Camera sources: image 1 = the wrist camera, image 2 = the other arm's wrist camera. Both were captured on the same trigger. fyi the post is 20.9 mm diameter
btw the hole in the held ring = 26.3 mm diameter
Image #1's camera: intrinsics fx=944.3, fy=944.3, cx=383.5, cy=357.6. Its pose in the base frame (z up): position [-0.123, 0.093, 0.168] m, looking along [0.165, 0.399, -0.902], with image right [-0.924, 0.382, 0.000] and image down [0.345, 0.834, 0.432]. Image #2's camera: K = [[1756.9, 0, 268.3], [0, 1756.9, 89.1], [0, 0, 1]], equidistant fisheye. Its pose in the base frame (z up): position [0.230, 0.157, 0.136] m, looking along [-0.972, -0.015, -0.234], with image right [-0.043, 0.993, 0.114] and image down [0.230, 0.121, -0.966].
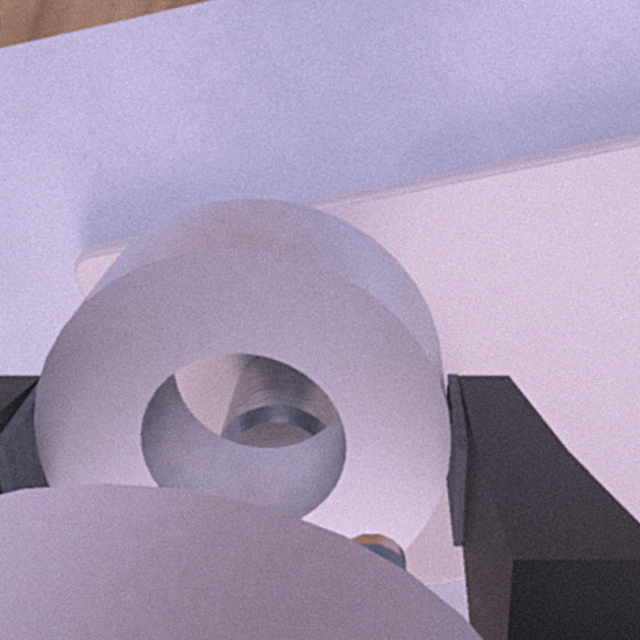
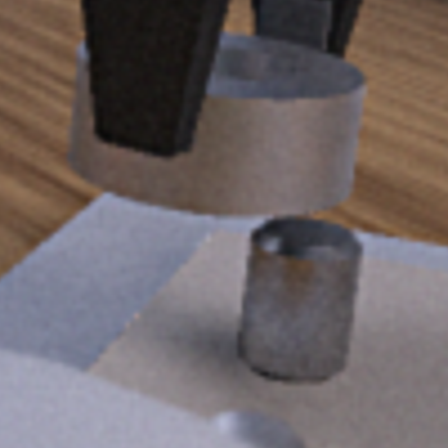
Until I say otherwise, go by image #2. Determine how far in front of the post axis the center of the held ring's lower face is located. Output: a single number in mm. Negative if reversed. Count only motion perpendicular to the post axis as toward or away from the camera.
-7.7
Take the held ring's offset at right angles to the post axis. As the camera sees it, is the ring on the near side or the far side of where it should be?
the far side
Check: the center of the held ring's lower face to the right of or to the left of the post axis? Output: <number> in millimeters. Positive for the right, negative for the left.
-19.2
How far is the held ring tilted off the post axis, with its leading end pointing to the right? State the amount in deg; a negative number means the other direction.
0
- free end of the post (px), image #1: (277,467)
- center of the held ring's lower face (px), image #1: (263,371)
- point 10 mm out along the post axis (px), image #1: (271,501)
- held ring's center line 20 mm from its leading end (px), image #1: (245,440)
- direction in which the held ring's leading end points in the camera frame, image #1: [0.00, -0.43, 0.90]
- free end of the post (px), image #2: (308,231)
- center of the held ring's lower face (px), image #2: (209,172)
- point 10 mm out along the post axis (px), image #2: (314,179)
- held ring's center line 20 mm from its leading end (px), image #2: (221,68)
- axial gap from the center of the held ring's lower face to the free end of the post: 6.7 mm
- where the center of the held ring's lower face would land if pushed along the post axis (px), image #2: (206,206)
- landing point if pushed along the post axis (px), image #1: (268,352)
